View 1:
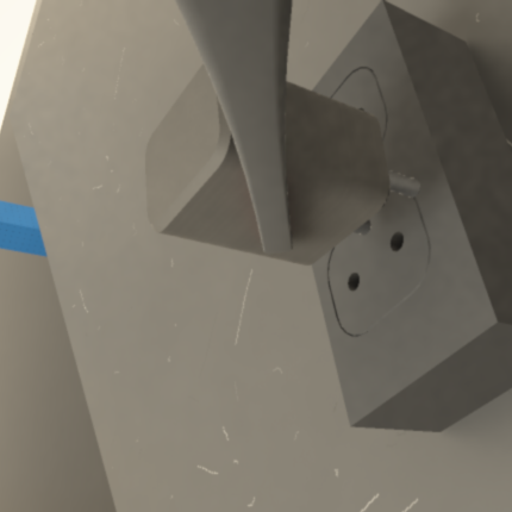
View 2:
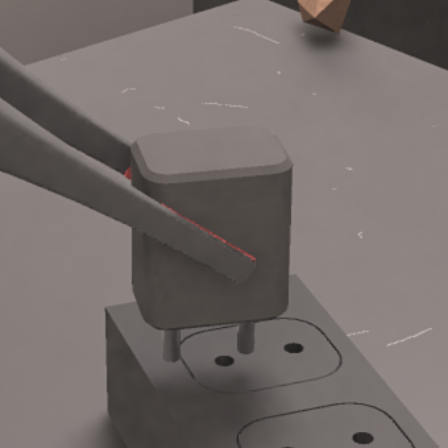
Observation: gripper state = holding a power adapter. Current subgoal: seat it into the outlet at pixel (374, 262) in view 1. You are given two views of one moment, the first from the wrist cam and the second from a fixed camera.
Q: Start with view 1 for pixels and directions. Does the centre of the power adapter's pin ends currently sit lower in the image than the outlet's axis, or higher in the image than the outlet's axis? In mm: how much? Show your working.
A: Tip at (390, 208), outlet at (374, 262)
Gap along the axis ≈ 5.6 mm
Pushed straight in, it lands at (406, 213)
Its miss has a component of 55.2 px up in the image
Scale that way ≈ 3.91 px/mm
Offset = 55.2 / 3.91 = 14.1 mm
=> higher, 14.1 mm
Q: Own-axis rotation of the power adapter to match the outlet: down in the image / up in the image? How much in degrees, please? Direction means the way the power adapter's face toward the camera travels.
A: up, 7°
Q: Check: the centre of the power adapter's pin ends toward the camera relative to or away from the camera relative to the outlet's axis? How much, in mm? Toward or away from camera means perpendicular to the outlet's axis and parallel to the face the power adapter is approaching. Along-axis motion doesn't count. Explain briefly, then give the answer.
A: View 1: tip at (390, 208), outlet at (374, 262)
View 2: tip at (208, 354), outlet at (259, 354)
Let g be the gap along the axis, d the offset away from view 1's camera, and s the offset downward in view 1
s ≈ -14.1 mm
In view 1 it looks -0.7 mm out along the axis: 0.79 g + 0.62 d + 0.03 s = -0.7
In view 2 it looks -12.6 mm across the axis (right is positive): 0.92 d + 0.39 s = -12.6
Solving: g = 5.7 mm, d = -7.7 mm
=> toward, 7.7 mm
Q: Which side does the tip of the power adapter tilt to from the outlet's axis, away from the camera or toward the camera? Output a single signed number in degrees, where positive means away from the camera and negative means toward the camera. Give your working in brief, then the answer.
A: Tip at (390, 208)
50 mm back along its center line: (209, 154)
If it were straight, that would be at (210, 156)
The difference has a component of 0.8 px away from the camera
At about 2.03 px/mm, that's 0.8 / 2.03 = 0.4 mm
Its back end leans asin(0.4 / 50) = 0° that way
=> 0
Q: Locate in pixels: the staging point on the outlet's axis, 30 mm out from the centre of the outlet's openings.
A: (279, 240)
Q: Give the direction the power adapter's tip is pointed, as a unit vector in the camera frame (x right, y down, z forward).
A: [0.80, 0.12, 0.59]
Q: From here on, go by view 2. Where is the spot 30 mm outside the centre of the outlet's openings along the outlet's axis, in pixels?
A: (261, 251)
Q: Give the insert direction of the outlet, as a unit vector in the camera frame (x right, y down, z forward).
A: [0.01, 0.90, 0.44]
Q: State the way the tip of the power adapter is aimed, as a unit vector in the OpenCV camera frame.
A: [0.00, 0.89, 0.45]
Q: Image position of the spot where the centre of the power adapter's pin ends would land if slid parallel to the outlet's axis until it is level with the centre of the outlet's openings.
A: (208, 374)
